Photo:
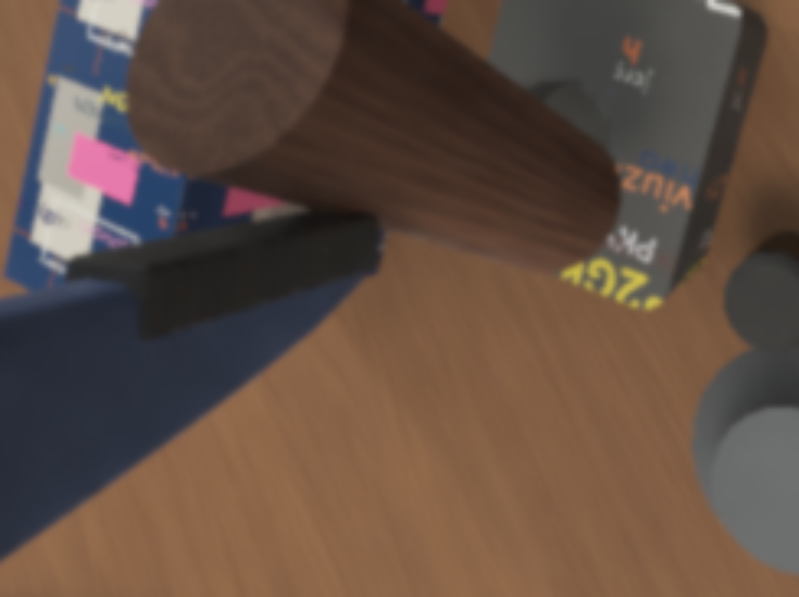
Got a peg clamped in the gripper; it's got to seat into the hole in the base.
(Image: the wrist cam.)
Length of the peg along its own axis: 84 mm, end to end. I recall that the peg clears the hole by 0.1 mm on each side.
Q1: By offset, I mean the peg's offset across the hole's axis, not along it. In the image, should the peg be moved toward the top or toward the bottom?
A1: Top
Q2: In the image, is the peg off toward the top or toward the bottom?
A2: Bottom
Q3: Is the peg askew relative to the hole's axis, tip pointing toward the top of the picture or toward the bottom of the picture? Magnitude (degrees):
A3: 20 degrees down
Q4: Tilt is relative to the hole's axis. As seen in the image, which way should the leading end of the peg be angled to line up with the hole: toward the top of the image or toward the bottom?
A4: top
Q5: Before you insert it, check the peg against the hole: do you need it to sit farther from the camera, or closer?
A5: Farther
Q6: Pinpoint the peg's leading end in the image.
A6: (554, 199)
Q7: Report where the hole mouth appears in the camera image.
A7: (550, 139)
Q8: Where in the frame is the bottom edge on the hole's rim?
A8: (562, 196)
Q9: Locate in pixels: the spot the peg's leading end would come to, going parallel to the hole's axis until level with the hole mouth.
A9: (616, 180)
